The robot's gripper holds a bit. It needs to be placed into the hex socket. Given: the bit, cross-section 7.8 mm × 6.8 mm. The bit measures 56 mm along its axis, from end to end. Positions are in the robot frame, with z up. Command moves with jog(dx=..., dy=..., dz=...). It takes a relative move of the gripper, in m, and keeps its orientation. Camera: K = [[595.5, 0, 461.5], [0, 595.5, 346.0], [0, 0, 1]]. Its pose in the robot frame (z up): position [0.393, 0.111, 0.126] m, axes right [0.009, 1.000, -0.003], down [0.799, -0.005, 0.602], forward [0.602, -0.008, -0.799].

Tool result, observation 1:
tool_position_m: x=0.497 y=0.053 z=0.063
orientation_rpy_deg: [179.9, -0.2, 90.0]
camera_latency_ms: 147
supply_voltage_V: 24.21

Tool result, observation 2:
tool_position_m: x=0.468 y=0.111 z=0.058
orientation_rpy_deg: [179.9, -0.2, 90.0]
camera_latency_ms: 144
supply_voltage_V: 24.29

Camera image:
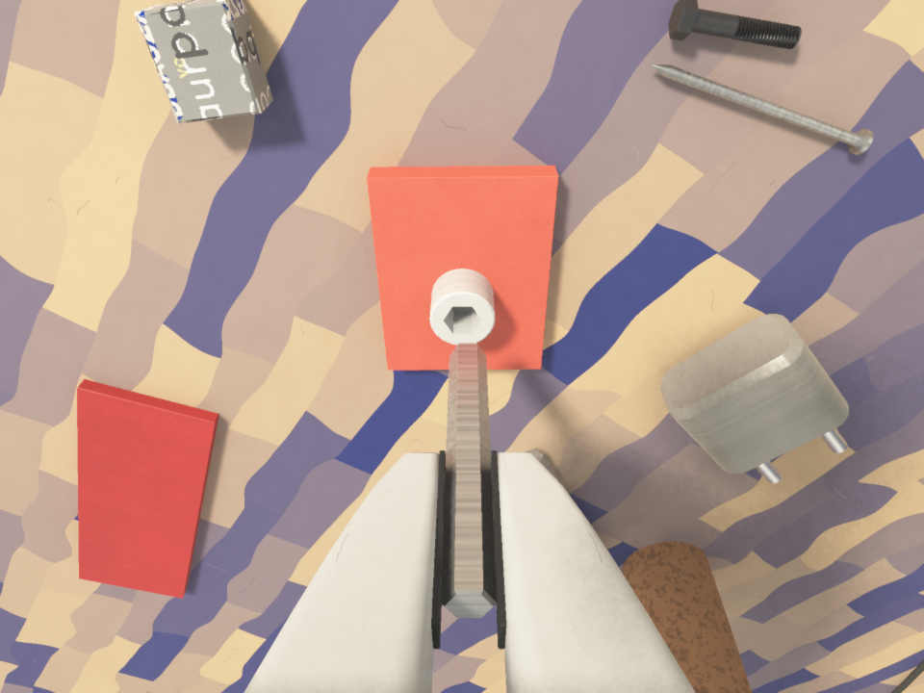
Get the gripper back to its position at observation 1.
jog(dx=0.029, dy=-0.058, dz=0.005)
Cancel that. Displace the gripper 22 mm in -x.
jog(dx=-0.022, dy=0.000, dz=0.000)
